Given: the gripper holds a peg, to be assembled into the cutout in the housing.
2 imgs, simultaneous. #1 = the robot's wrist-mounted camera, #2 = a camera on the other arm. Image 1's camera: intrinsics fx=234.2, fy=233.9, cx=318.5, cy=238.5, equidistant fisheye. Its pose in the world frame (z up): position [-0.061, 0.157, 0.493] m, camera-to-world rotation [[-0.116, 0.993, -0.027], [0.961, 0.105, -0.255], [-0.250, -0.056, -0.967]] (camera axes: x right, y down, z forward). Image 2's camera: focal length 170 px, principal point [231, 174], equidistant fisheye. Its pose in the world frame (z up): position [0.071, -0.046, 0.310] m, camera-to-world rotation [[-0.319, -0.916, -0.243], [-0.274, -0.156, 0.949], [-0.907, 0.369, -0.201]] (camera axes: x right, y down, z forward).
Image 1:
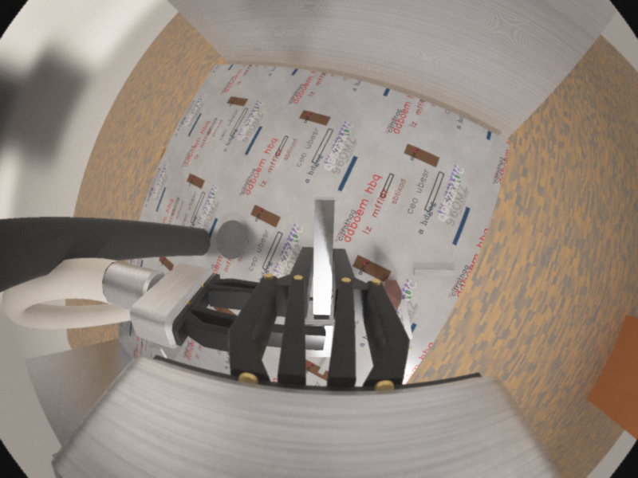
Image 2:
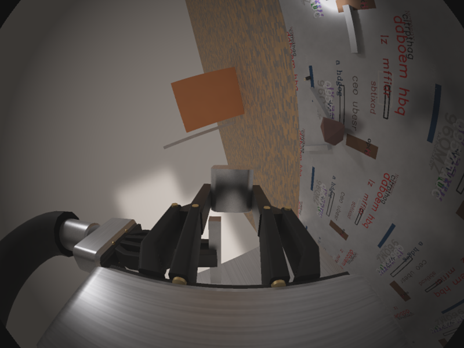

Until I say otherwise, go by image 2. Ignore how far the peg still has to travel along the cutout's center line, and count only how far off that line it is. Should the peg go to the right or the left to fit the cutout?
It should go to the right.
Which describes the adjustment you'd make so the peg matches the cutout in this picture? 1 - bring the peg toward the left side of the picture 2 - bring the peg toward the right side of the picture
2
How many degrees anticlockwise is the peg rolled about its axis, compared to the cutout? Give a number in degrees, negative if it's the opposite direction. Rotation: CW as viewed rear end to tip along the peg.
-2
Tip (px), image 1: [321, 309]
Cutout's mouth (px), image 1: [321, 314]
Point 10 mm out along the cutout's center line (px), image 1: [321, 305]
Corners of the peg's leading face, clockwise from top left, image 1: [314, 304], [329, 305], [329, 314], [313, 314]
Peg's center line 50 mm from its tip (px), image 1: [323, 253]
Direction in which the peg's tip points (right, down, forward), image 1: [-0.02, 0.95, 0.32]
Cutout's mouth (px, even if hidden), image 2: [227, 205]
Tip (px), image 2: [214, 218]
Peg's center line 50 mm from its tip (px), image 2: [215, 256]
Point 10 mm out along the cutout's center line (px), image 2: [227, 214]
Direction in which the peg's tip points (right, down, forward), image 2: [0.03, -0.99, -0.15]
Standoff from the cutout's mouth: 14.9 mm
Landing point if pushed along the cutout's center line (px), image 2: [214, 205]
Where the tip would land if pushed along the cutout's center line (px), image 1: [321, 323]
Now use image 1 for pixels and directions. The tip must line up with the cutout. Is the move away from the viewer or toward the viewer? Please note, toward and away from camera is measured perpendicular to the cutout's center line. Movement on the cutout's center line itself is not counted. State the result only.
Away
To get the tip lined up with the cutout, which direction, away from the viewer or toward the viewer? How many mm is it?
Away, 12.7 mm
